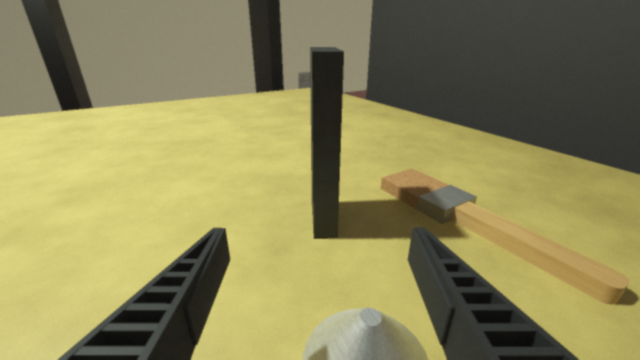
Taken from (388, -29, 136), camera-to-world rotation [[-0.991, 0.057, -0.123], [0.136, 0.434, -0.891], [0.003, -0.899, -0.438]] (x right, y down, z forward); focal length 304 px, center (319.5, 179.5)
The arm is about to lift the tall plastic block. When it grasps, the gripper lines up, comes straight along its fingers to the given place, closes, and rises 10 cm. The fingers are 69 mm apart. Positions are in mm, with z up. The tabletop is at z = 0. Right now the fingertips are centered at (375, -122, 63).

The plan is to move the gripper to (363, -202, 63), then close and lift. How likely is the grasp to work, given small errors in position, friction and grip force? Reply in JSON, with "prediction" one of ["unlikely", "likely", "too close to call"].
{"prediction": "unlikely"}

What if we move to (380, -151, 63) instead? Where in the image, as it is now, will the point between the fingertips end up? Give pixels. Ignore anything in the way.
(300, 205)

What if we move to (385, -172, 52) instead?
(288, 204)

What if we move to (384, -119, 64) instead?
(296, 247)

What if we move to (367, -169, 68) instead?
(322, 179)

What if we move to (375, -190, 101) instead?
(301, 105)

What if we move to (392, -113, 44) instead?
(277, 302)

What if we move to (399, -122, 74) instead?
(252, 223)
